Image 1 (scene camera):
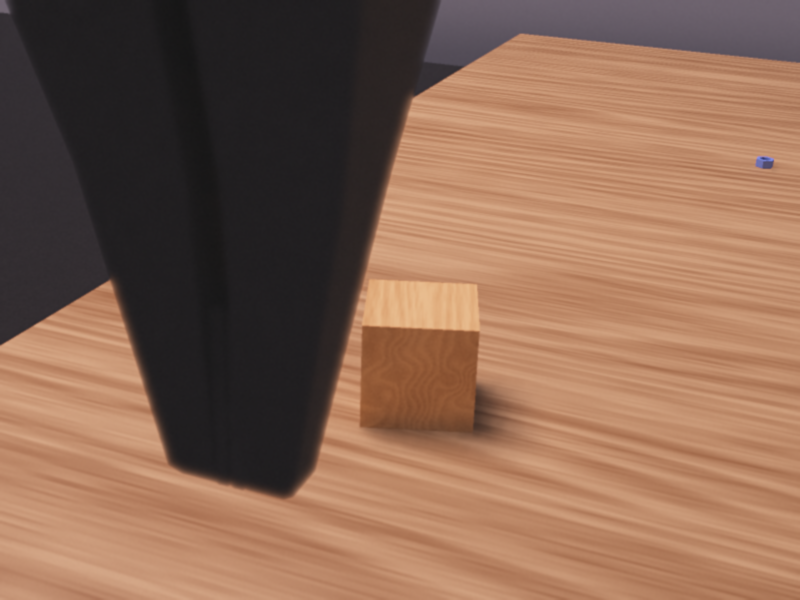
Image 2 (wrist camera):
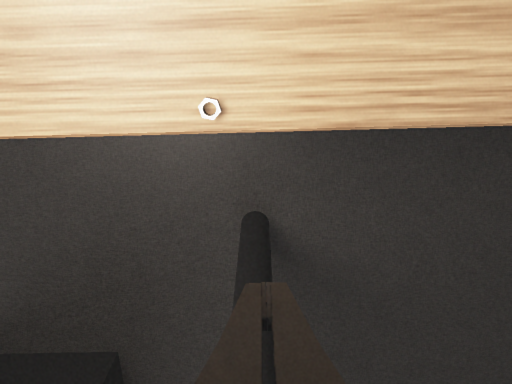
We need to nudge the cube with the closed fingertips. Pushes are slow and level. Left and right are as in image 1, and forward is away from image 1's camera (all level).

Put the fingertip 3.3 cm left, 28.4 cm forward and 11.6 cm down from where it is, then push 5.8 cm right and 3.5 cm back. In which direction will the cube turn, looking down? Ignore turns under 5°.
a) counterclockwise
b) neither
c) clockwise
c
